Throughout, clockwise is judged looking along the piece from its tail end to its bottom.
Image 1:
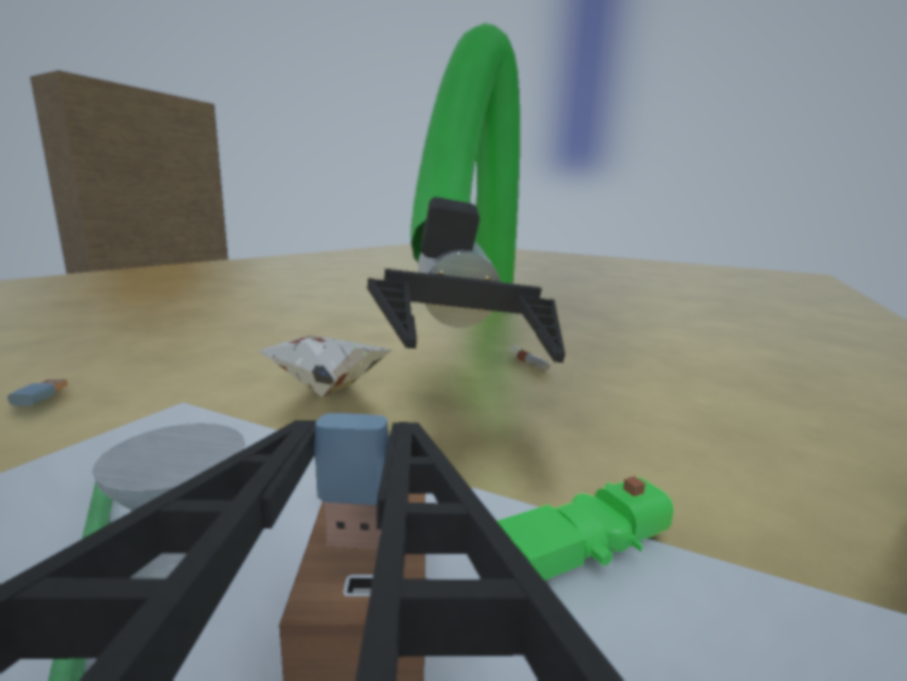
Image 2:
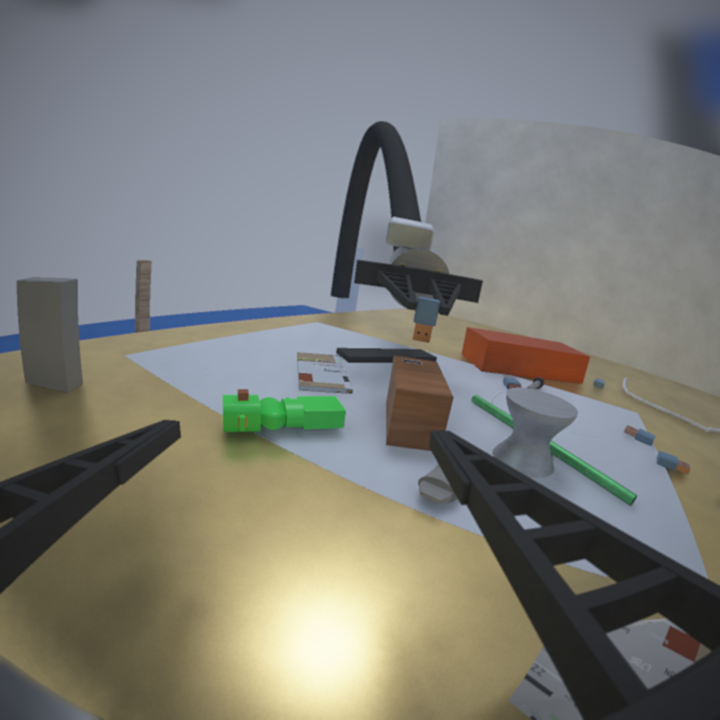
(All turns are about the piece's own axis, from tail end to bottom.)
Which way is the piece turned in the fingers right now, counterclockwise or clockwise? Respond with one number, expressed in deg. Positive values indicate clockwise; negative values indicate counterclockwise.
6

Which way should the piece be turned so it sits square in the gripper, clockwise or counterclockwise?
Counterclockwise
